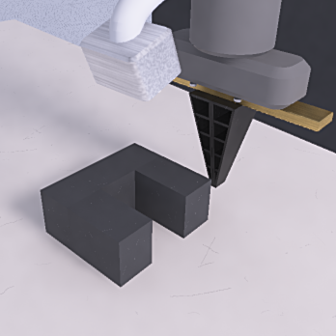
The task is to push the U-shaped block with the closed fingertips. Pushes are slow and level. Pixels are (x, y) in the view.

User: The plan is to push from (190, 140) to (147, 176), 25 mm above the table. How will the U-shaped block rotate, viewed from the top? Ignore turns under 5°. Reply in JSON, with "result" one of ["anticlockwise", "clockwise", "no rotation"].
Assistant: {"result": "no rotation"}
